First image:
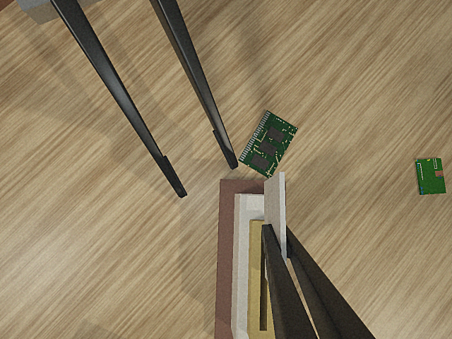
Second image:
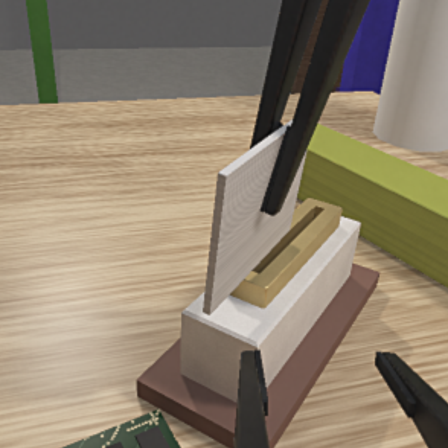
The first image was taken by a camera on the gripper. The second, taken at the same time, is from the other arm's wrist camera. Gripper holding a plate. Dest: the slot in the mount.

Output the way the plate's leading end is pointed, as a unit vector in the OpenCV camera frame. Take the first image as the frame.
[0.00, 0.16, 0.99]

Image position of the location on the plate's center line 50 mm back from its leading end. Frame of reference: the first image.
[282, 235]

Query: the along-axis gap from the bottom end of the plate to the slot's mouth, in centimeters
0.3 cm

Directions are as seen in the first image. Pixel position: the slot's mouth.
[263, 279]

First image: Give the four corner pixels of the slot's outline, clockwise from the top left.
[261, 230], [268, 230], [266, 330], [259, 330]

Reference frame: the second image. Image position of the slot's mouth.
[290, 236]

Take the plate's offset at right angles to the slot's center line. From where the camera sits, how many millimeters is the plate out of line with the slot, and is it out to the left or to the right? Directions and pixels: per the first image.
2 mm, to the right

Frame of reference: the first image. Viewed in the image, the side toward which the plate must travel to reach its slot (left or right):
Left

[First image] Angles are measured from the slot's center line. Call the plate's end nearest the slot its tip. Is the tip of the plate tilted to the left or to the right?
The tip is tilted to the right.

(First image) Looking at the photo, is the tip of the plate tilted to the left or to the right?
To the right.

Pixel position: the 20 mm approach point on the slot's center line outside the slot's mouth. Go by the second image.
[296, 192]

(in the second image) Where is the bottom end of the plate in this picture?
[250, 266]

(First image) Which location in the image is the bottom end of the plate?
[266, 228]

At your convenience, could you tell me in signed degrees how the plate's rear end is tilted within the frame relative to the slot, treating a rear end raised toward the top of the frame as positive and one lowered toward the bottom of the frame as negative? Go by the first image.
+3°

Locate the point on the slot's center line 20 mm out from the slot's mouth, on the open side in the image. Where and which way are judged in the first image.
[272, 290]

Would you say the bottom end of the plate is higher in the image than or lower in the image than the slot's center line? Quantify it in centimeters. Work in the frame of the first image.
higher, 3.3 cm

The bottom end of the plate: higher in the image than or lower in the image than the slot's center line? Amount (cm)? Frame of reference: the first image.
higher, 3.3 cm

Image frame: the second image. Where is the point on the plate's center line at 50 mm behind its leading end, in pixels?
[272, 140]

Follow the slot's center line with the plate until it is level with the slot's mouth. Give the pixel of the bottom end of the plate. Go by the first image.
[265, 227]

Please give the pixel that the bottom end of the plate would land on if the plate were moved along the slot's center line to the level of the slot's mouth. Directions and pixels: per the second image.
[250, 273]

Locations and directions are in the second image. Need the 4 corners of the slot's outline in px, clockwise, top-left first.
[248, 269], [315, 205], [325, 208], [259, 273]

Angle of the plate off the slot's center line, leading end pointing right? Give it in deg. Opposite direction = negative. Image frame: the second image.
-4

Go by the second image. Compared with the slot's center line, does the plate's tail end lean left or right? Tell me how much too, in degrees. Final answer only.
right, 4°
